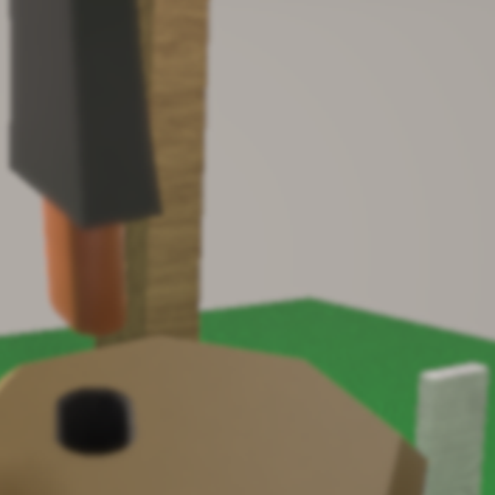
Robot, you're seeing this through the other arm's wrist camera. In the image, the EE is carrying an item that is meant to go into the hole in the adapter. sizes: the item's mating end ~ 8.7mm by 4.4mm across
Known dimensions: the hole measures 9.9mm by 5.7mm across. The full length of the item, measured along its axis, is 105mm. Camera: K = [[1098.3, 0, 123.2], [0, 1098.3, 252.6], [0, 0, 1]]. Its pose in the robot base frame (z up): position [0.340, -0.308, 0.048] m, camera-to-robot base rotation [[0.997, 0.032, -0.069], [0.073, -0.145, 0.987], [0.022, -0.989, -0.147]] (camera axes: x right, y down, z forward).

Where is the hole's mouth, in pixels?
(94, 419)

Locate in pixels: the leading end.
(87, 313)

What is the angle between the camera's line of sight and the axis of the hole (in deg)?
58°

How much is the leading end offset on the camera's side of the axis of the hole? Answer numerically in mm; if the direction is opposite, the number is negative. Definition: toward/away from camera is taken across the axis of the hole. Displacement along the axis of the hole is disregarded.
-1.6

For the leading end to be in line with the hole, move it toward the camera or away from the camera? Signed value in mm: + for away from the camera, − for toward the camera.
-1.6

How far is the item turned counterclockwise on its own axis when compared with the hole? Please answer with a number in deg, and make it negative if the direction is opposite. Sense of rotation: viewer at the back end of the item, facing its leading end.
22

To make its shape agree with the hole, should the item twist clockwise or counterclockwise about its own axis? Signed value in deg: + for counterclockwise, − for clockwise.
-22

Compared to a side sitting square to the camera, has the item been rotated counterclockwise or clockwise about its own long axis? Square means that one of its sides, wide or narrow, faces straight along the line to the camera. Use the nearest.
counterclockwise

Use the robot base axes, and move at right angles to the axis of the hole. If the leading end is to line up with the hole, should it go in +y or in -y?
-y

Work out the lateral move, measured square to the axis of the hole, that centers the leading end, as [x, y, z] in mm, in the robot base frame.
[0.7, -1.5, -0.4]

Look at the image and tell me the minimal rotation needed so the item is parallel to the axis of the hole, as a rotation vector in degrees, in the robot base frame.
[0, 2, 1]

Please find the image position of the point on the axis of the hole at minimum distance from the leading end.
(94, 322)

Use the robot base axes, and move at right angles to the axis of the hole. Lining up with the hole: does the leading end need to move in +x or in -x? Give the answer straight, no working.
+x

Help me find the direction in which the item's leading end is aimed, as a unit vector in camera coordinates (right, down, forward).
[0.04, 0.92, 0.39]

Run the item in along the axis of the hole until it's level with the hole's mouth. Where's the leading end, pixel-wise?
(88, 409)

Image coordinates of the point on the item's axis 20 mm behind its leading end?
(73, 62)
